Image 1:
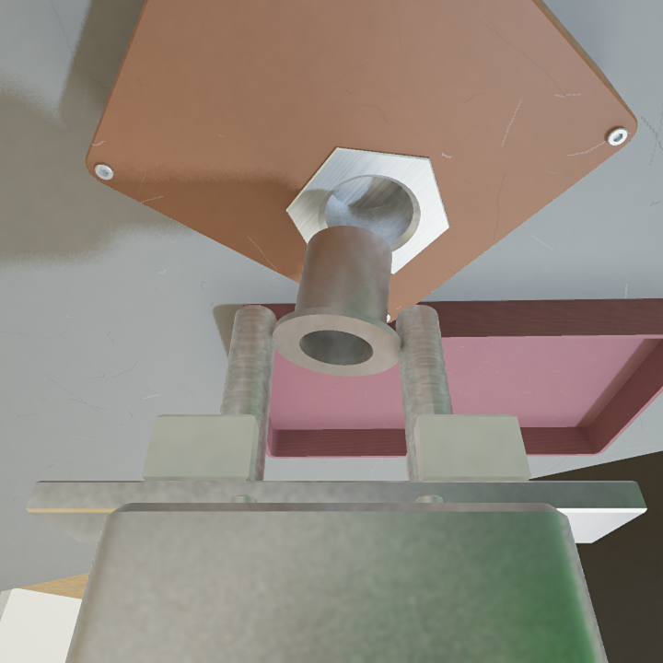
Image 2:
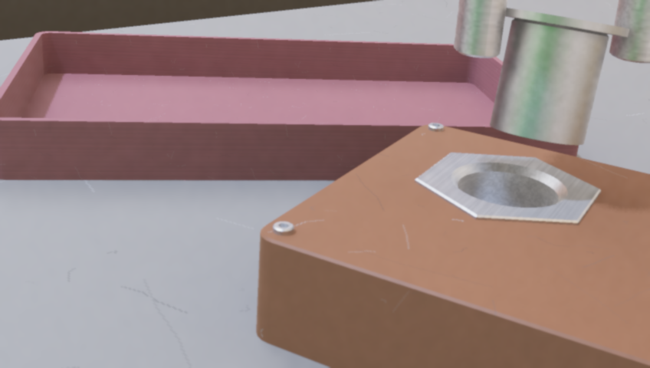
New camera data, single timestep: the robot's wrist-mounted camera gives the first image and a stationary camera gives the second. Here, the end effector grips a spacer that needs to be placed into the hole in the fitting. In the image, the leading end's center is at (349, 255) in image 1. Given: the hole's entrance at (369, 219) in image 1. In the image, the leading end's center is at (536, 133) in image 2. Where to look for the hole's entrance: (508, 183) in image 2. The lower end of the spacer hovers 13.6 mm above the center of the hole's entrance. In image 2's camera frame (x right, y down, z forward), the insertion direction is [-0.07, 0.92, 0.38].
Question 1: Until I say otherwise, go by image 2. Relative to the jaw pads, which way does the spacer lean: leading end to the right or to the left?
left
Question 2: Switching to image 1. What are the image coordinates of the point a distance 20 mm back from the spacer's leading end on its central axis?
(341, 313)
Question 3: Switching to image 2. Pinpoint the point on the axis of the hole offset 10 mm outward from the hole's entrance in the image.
(514, 148)
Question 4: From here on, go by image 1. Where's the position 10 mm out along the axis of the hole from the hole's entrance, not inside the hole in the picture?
(370, 241)
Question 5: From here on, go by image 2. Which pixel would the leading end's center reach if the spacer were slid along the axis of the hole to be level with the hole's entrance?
(528, 180)
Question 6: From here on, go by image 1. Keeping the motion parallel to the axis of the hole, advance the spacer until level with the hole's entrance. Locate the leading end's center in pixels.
(348, 224)
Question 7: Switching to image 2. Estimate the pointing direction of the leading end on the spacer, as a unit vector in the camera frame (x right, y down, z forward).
[-0.17, 0.96, 0.21]
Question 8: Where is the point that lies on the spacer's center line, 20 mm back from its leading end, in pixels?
(552, 59)
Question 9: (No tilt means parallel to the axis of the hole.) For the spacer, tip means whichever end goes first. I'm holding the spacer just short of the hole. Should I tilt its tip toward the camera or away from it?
Away from the camera.
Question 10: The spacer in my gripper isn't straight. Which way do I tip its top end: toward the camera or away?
Toward the camera.
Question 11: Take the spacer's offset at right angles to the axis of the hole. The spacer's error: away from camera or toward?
Away from the camera.
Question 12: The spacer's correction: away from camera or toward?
Toward the camera.
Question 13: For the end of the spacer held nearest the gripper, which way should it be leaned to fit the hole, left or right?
left
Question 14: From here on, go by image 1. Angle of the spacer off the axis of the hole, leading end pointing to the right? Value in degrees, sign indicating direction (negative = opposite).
8
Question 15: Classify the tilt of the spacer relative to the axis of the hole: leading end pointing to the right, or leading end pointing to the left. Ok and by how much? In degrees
8° right
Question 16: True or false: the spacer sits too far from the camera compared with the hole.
True
